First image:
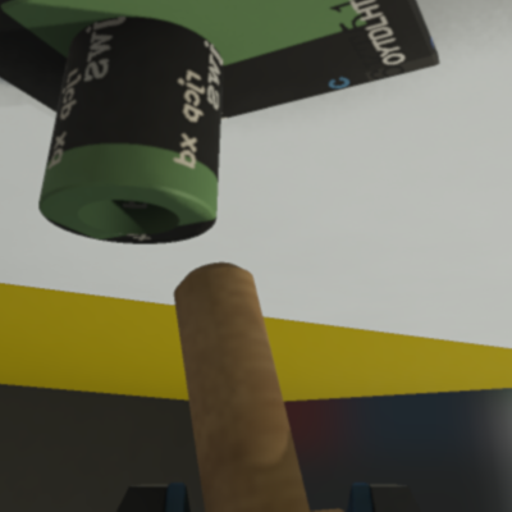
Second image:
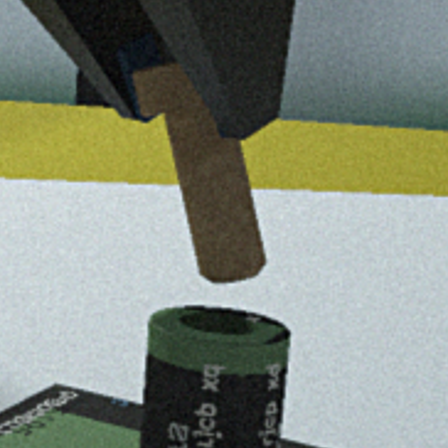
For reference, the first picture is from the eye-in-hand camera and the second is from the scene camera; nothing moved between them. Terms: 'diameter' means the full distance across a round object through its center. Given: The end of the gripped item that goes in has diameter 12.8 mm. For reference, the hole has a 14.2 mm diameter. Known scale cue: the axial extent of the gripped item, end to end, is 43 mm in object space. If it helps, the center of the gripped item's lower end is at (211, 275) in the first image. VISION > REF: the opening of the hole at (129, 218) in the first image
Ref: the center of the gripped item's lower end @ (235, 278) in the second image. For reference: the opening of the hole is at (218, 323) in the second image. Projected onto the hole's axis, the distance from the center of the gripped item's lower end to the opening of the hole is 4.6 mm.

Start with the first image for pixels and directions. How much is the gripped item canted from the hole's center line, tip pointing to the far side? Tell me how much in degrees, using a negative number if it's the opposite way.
12

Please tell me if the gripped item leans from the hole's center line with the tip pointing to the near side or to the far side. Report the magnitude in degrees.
12° to the far side
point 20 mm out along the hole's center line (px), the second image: (228, 215)

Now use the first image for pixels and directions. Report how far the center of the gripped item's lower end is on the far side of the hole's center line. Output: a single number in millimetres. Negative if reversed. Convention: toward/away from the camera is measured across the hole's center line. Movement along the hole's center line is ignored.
11.8

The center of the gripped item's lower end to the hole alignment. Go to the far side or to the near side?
near side
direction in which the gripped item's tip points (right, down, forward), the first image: [-0.23, -0.76, 0.61]

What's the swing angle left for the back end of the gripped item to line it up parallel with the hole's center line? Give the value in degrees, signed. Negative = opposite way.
12

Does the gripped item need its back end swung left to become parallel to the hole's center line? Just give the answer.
yes
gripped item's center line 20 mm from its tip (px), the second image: (212, 177)
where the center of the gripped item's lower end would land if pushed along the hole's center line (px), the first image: (213, 247)
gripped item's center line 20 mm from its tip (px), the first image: (237, 406)
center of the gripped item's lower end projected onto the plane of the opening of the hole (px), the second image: (233, 301)
